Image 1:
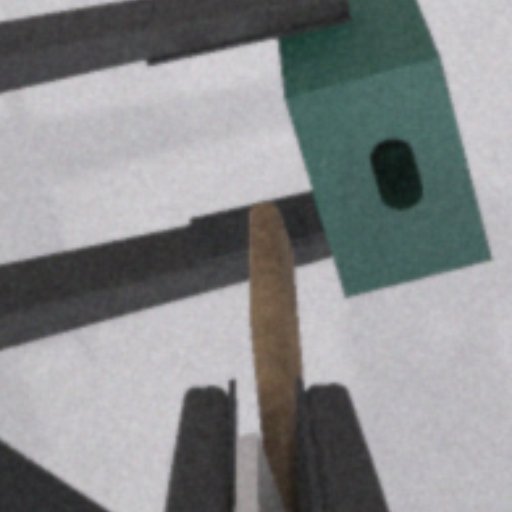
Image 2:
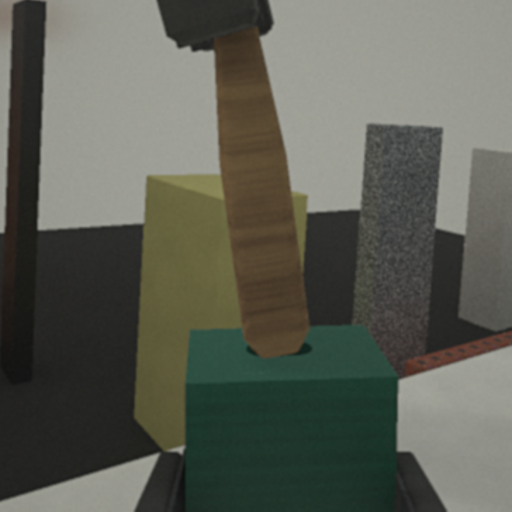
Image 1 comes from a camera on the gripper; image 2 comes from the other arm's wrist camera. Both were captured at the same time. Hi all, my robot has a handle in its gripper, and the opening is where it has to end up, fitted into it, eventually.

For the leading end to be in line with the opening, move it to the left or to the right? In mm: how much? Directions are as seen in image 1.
25 mm right
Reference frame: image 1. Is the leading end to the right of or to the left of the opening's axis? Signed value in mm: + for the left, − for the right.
+25
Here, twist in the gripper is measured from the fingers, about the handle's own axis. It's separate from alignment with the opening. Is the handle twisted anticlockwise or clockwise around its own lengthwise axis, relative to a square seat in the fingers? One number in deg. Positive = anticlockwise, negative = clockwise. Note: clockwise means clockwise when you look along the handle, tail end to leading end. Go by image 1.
+18
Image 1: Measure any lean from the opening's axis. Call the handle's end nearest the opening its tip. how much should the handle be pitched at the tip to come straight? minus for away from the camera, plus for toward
+8°
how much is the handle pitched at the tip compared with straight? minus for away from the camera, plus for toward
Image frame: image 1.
-8°
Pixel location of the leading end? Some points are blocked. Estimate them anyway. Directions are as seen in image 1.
x=270, y=225
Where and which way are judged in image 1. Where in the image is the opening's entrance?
x=396, y=174
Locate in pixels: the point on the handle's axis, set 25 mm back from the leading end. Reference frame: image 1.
x=274, y=297
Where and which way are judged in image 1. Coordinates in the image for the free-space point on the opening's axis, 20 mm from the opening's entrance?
x=413, y=237
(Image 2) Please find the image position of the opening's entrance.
x=279, y=348
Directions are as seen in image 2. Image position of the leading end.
x=279, y=352
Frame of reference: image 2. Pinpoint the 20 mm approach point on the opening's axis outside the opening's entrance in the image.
x=279, y=267
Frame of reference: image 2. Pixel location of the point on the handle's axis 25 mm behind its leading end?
x=262, y=230
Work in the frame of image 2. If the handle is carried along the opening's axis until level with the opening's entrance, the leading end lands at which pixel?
x=279, y=399
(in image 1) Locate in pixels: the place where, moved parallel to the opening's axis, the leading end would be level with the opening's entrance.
x=268, y=194
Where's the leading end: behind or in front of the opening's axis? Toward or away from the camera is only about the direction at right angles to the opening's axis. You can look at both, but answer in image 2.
in front
